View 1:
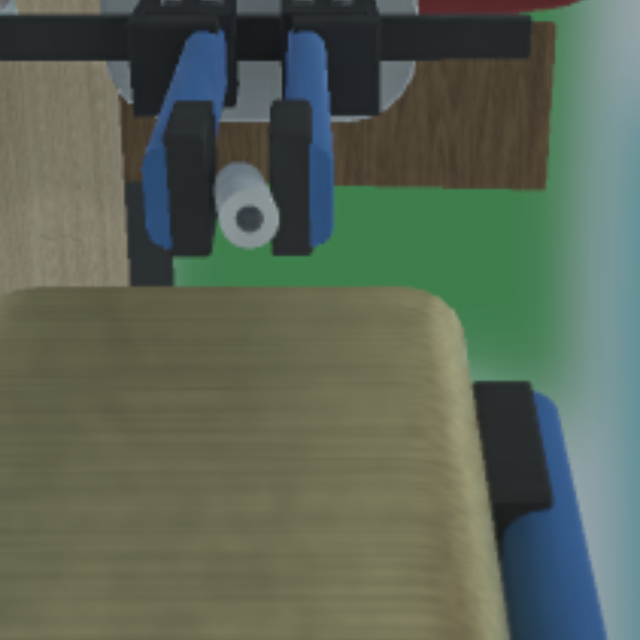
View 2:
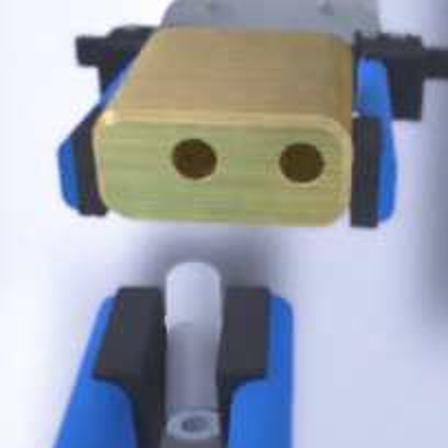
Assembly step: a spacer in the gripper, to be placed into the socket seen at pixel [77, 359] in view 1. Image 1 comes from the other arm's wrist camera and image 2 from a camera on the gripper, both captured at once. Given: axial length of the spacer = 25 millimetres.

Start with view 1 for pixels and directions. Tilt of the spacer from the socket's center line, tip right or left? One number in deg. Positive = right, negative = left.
4
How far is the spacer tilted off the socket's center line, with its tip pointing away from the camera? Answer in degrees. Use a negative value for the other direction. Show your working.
Tip at (249, 219)
20 mm back along its center line: (240, 193)
If it were straight, that would be at (261, 162)
The difference has a component of 33.4 px away from the camera
At about 6.1 px/mm, that's 33.4 / 6.1 = 5.5 mm
Its rear end leans asin(5.5 / 20) = 16° that way, so its tip points towards the camera
Answer: -16
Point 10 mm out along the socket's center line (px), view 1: (97, 312)
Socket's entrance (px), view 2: (301, 164)
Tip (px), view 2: (193, 279)
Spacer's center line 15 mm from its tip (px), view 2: (194, 361)
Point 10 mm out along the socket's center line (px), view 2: (298, 190)
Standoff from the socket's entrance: 36.7 mm
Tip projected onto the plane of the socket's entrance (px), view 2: (225, 165)
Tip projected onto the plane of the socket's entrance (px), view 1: (217, 366)
